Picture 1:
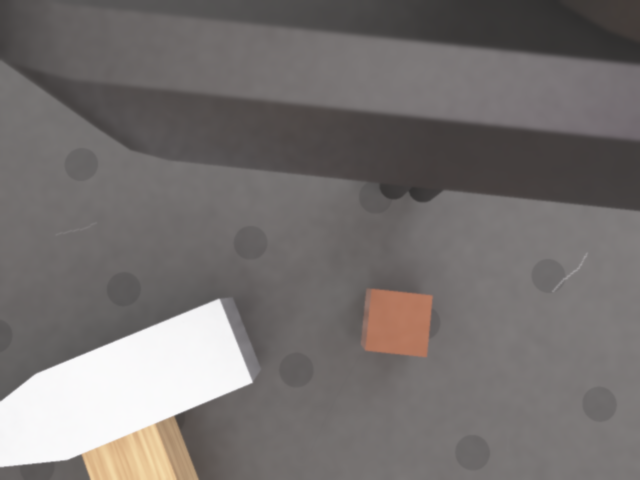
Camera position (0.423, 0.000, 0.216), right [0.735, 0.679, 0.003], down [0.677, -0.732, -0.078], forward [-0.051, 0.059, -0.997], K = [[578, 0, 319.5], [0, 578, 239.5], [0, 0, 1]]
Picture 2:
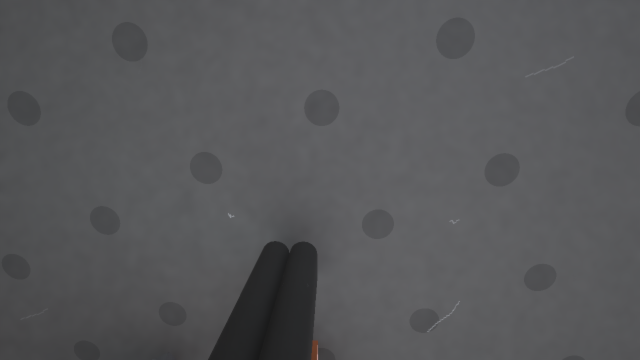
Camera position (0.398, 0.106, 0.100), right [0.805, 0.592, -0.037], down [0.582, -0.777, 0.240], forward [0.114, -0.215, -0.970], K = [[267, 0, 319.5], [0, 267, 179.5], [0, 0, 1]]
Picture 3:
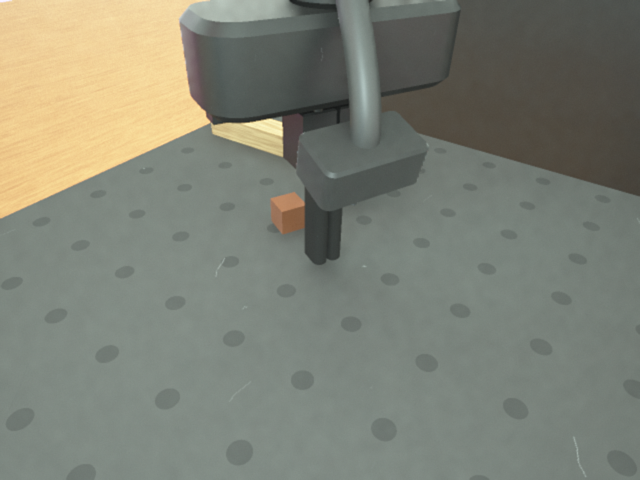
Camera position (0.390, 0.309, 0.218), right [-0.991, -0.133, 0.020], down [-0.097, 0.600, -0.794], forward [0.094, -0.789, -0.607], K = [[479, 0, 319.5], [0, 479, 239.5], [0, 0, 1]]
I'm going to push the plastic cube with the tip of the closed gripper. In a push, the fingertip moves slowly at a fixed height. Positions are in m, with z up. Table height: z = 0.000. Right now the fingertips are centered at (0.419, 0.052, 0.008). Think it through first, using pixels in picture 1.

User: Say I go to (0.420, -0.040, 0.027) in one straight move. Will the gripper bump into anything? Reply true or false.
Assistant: Path of the gripper's tip: (408, 173) to (230, 371)
Height above the table: 0.008 m to 0.027 m
After 0.075 m, a finger hits the hammer at (238, 349).
Answer: true
